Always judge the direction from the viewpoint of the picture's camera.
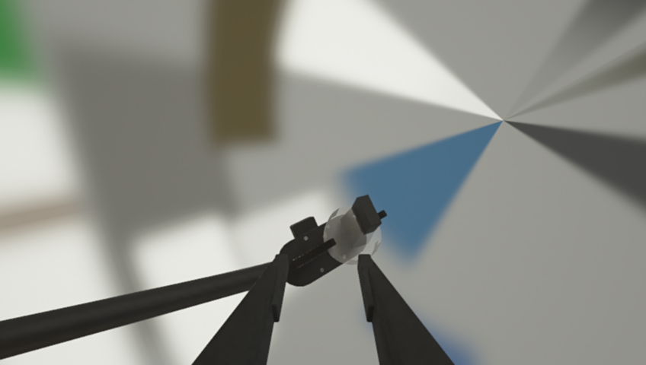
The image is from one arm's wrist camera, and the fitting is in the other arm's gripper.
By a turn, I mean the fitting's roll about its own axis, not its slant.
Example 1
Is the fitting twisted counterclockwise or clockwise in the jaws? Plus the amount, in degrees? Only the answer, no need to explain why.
clockwise, 11 degrees
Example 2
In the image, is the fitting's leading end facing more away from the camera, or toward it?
toward
